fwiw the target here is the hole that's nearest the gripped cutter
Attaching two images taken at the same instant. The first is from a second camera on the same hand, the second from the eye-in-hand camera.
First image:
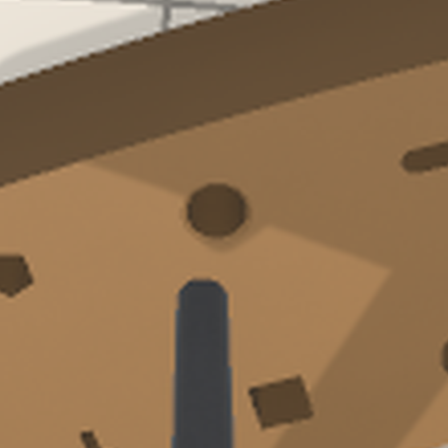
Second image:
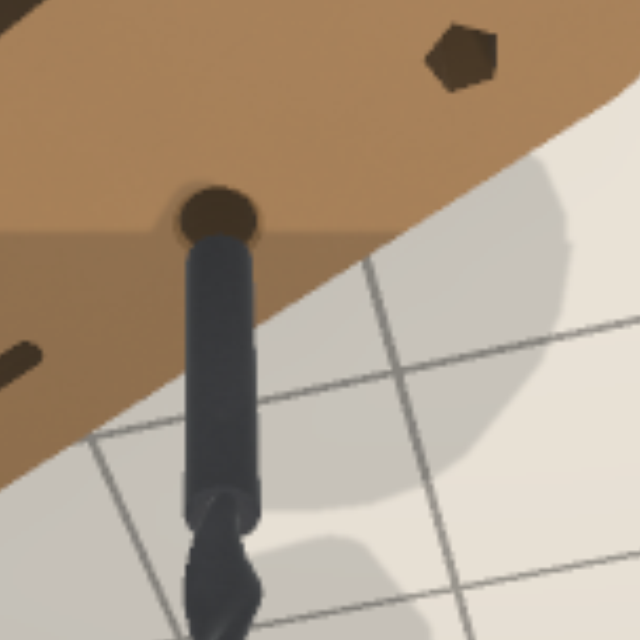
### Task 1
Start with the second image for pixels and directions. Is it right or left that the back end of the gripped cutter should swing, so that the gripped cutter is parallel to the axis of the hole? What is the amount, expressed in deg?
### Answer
Left, 0.7°

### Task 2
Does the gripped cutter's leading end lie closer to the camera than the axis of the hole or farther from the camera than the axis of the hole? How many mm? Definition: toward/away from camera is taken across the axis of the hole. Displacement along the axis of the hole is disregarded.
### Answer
Closer, 4.5 mm

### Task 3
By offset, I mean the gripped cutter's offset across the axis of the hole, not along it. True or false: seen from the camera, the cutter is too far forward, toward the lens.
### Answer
True
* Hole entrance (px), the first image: [216, 214]
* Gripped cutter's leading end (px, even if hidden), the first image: [202, 297]
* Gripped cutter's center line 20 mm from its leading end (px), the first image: [202, 415]
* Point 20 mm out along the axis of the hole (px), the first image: [222, 311]
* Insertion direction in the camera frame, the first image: [-0.01, -0.62, 0.78]
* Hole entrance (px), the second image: [218, 224]
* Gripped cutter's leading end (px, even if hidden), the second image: [219, 258]
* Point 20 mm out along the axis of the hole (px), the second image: [217, 370]
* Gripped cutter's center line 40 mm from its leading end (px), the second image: [223, 613]
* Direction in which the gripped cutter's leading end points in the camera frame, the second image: [-0.01, -0.74, 0.68]
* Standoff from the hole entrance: 11.1 mm
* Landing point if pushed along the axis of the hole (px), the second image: [219, 181]
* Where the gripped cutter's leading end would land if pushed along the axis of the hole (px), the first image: [201, 245]

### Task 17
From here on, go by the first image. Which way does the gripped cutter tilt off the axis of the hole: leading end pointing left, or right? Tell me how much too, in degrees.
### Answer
Right, 0.6°
